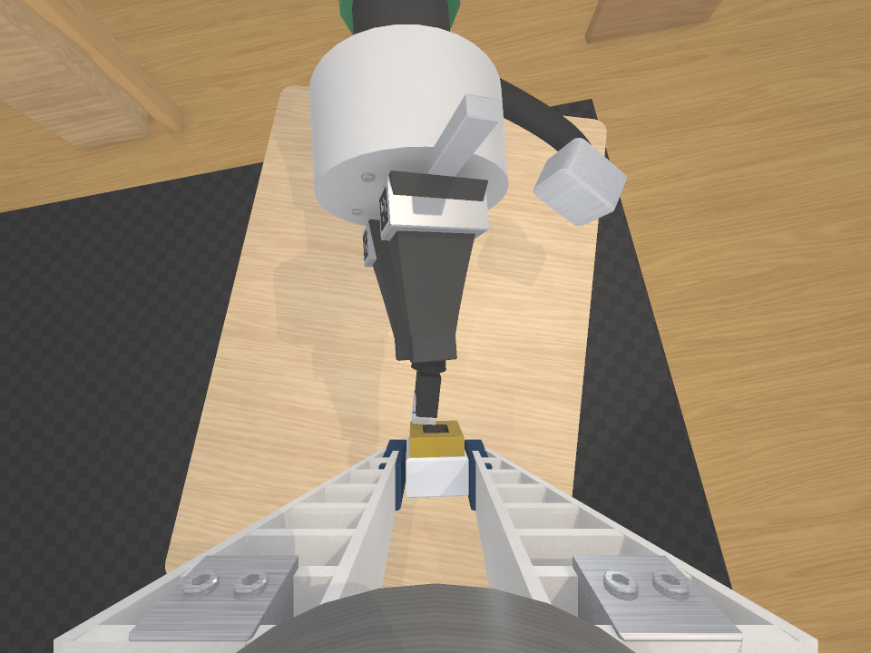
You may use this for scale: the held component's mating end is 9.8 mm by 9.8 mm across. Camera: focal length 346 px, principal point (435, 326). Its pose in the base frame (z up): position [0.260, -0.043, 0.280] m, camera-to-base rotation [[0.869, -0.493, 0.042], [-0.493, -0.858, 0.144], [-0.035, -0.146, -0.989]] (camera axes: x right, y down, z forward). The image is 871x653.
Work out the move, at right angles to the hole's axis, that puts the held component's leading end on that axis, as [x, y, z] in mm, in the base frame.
[4.6, -2.5, -0.8]
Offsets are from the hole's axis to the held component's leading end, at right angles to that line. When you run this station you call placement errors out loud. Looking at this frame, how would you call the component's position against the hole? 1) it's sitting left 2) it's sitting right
1
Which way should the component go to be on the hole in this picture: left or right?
right
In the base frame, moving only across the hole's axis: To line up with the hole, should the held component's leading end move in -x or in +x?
+x
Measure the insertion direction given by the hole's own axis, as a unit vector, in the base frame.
[-0.49, -0.85, -0.18]
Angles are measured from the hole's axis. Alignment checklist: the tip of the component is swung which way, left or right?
left
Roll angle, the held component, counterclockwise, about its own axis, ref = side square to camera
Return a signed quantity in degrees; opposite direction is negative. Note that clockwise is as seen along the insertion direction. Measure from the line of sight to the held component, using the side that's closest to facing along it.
5
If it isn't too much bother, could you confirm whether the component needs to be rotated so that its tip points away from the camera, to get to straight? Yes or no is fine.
No
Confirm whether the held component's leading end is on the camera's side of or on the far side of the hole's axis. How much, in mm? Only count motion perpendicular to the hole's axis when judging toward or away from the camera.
0 mm
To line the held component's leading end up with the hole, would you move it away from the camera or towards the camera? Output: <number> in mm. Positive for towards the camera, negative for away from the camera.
0
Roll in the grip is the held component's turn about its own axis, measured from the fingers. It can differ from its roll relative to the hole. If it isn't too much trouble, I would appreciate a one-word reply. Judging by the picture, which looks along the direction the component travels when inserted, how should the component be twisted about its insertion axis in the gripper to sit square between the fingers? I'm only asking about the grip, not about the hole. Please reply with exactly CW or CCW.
CCW
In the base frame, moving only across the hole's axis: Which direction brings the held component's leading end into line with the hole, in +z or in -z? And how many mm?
1 mm -z
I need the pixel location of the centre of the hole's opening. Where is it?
(435, 428)
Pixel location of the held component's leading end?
(423, 419)
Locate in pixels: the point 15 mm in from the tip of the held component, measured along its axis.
(426, 386)
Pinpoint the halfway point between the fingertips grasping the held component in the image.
(424, 359)
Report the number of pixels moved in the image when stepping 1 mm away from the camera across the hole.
0.8
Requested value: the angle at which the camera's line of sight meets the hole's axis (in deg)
71
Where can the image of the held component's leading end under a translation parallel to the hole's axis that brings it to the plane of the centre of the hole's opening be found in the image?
(423, 428)
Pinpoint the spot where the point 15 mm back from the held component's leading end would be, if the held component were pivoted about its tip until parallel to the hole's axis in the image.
(423, 385)
